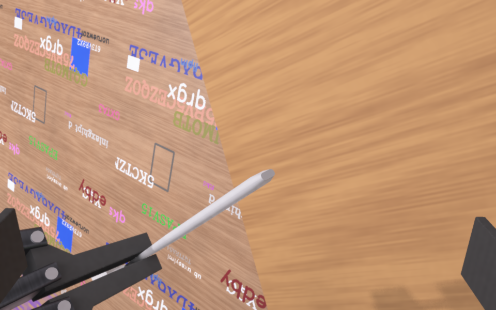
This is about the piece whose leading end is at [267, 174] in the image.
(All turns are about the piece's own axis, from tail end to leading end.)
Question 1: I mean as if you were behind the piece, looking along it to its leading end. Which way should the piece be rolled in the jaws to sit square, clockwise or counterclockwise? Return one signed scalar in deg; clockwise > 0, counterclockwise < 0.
-6
